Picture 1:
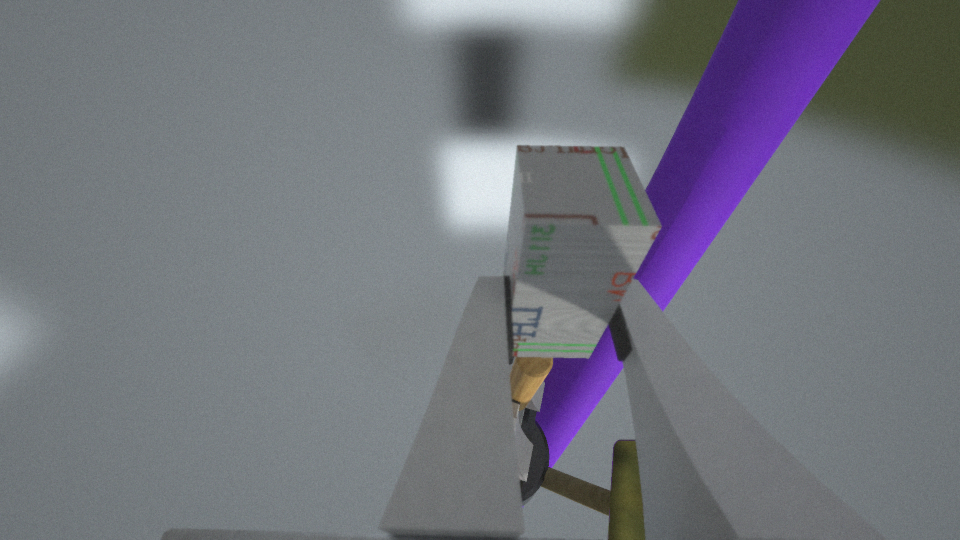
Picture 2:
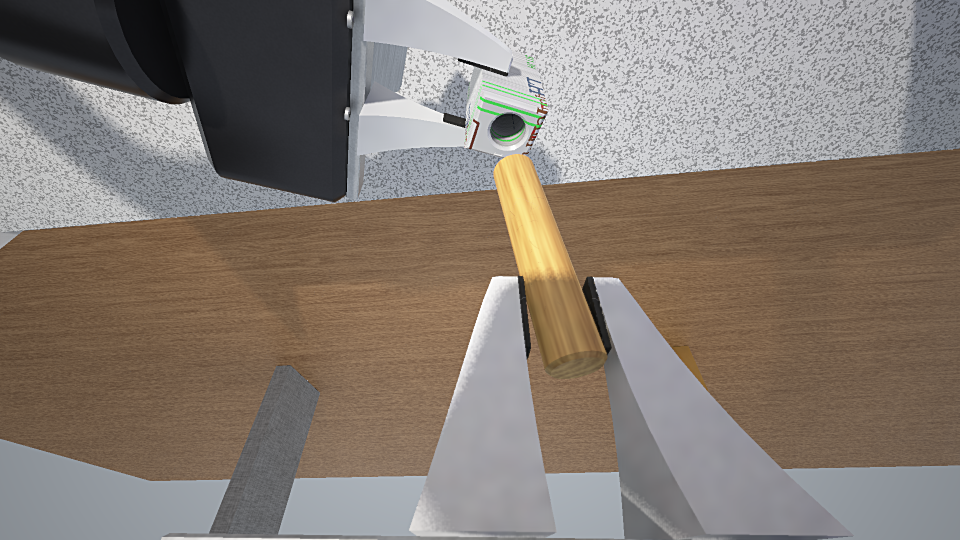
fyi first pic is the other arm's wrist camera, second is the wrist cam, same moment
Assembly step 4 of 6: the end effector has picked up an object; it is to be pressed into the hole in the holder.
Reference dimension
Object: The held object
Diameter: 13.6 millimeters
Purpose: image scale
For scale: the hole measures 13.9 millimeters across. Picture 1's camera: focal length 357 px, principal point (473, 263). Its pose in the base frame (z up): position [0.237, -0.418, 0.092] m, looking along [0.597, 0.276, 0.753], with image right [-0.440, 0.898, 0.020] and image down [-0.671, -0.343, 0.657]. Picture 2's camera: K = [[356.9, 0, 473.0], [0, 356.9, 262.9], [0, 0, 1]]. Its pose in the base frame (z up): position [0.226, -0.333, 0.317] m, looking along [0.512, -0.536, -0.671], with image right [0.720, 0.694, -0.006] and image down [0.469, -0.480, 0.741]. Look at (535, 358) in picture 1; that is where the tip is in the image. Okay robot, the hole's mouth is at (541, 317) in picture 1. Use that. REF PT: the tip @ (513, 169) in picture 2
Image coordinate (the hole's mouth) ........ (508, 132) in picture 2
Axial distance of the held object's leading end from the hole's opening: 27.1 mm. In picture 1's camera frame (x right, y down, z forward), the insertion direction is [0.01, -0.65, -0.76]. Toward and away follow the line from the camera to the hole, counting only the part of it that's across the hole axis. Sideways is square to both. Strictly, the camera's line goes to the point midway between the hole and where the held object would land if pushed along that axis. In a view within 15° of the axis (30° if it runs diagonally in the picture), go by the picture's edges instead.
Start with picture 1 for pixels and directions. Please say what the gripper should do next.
Swing the object's rear end 3° right and 8° toward the camera, pivoting on its tip. Shift the object 2 mm left. Then slide it straight in.
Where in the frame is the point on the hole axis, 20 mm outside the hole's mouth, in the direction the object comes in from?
(533, 347)
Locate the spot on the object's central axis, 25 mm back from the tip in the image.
(526, 376)
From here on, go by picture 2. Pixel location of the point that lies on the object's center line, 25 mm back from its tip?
(530, 223)
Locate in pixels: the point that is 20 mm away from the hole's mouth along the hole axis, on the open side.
(511, 161)
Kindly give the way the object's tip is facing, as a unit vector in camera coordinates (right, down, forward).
[-0.13, -0.78, 0.61]
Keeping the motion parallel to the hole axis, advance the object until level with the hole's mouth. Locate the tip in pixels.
(508, 128)
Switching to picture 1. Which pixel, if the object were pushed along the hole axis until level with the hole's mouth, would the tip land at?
(546, 318)
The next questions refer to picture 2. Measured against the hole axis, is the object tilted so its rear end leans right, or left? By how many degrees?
right, 8°
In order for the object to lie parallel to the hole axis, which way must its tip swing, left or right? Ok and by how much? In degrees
right, 8°
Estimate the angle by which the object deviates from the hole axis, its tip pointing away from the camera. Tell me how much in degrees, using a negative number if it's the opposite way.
-4
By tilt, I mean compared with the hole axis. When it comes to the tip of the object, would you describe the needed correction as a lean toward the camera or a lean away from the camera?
Away
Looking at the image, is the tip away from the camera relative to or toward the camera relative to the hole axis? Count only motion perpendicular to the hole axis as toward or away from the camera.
toward
